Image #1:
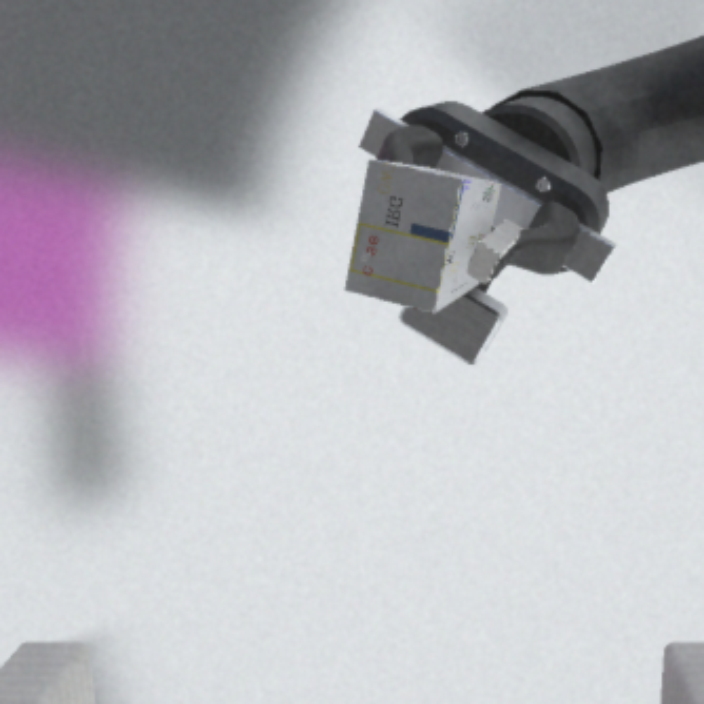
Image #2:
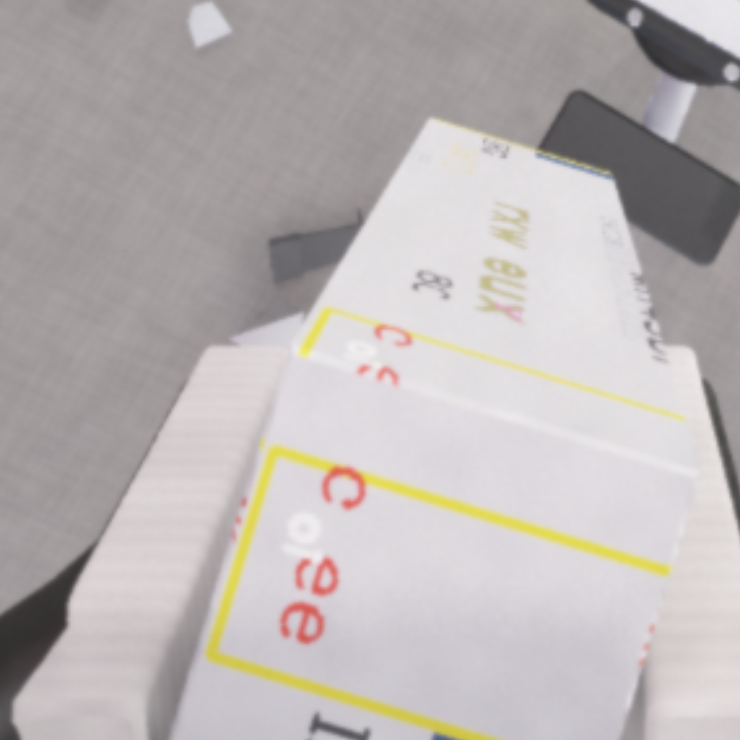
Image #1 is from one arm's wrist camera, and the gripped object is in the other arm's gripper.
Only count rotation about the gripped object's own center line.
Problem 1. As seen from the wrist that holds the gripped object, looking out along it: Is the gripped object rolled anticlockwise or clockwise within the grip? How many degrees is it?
clockwise, 17 deg
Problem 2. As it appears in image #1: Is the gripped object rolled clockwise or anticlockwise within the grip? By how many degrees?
anticlockwise, 17 deg
